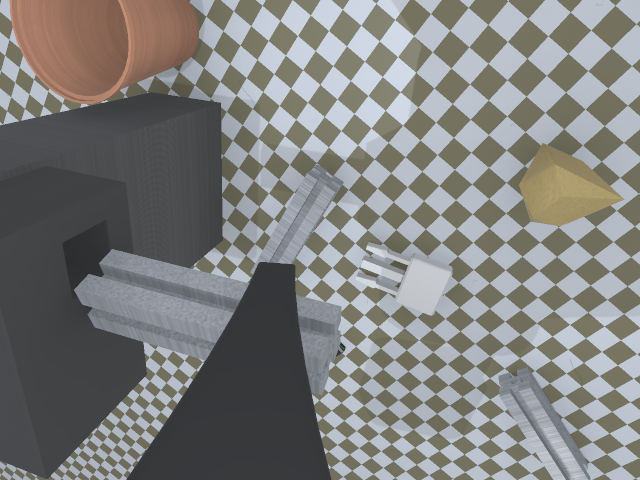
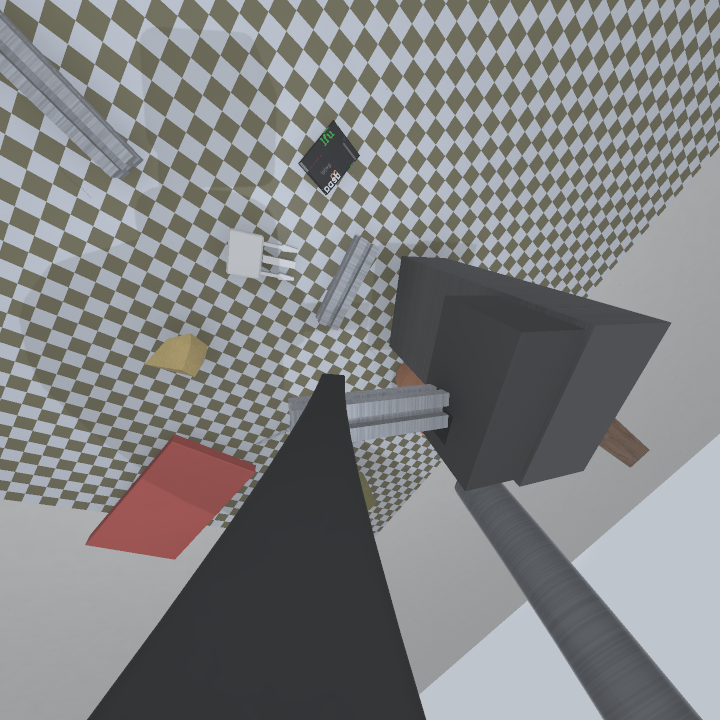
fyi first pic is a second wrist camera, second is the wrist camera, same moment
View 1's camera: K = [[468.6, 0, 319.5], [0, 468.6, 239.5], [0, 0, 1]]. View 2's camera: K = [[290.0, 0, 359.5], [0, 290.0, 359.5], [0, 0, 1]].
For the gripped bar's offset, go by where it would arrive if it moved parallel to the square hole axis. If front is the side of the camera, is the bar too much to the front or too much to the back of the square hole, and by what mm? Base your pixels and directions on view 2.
Too much to the front, 5.6 mm.

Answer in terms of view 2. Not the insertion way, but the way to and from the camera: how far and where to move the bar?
5.6 mm farther from the camera

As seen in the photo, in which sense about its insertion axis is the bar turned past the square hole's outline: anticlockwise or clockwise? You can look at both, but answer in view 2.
anticlockwise

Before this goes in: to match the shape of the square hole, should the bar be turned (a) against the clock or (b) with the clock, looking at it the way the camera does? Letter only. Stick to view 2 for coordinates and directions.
b

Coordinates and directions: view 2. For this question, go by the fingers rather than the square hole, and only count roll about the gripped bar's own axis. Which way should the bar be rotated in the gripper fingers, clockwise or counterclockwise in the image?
Clockwise

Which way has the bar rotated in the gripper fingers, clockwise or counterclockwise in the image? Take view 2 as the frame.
Counterclockwise
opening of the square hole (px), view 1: (91, 257)
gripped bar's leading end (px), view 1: (103, 288)
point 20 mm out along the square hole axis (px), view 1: (158, 275)
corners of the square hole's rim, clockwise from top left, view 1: (62, 242), (109, 218), (116, 270), (72, 299)
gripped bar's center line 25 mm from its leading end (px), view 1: (186, 311)
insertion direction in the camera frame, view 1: [-0.95, -0.21, 0.24]
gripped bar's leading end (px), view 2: (438, 404)
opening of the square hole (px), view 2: (439, 420)
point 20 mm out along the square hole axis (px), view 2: (398, 426)
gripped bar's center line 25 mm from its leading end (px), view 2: (385, 411)
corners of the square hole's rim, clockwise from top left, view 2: (433, 395), (453, 417), (444, 446), (427, 423)
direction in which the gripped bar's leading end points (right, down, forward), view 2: [0.95, -0.06, 0.30]
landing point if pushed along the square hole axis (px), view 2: (442, 404)
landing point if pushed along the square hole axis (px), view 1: (96, 286)

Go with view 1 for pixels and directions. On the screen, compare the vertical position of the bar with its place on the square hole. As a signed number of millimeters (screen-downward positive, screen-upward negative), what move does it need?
-6.7 mm

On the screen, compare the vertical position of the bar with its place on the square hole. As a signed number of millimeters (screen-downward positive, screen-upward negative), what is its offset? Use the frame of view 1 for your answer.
+6.7 mm
